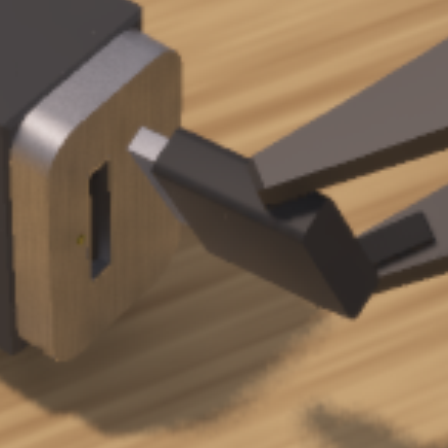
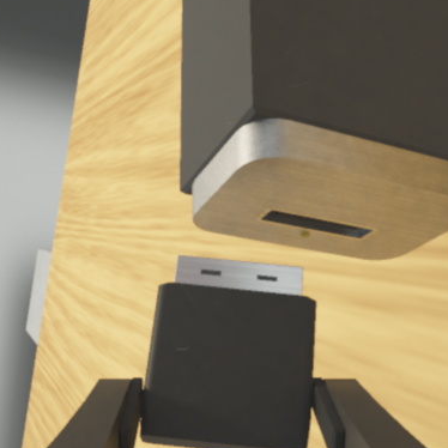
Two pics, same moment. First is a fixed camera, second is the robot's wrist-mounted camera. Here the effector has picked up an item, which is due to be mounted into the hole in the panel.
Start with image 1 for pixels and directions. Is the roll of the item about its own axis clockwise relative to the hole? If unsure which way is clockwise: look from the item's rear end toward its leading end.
No

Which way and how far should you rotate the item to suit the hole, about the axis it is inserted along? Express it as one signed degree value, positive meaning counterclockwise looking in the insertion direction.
-23°

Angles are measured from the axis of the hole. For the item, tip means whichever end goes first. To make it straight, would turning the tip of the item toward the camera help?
Yes

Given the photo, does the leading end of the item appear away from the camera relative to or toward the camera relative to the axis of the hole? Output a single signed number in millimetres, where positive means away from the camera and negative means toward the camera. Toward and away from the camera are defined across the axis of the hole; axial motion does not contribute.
-16.0

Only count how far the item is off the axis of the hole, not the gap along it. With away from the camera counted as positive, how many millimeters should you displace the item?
16.0 mm

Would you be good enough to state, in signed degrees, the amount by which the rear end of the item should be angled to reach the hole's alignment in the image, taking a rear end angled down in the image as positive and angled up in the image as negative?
+4°

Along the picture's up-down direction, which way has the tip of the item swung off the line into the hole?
Downward
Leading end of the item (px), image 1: (159, 174)
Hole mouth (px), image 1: (99, 221)
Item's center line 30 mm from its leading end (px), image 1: (302, 241)
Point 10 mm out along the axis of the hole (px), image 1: (144, 247)
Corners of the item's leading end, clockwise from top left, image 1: (141, 125), (191, 198), (176, 220), (125, 148)
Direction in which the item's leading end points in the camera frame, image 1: [-0.79, -0.36, 0.50]
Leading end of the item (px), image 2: (239, 265)
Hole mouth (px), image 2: (317, 224)
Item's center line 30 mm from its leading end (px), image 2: (226, 405)
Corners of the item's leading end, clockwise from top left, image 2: (177, 254), (303, 266), (300, 275), (178, 263)
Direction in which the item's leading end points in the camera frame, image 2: [0.11, -0.92, 0.38]
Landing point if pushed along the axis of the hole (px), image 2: (238, 208)
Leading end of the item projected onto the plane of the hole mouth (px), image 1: (99, 139)

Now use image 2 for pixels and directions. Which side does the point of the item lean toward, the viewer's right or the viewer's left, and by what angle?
The viewer's right, 6°
